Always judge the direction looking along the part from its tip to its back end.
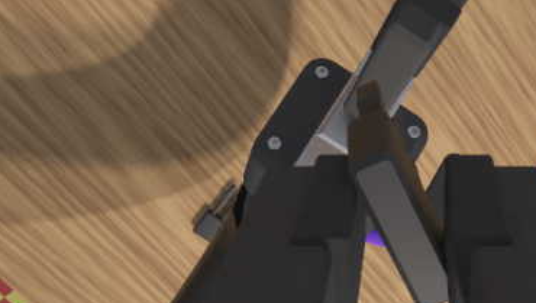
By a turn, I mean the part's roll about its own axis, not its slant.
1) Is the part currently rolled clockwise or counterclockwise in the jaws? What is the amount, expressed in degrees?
clockwise, 23°
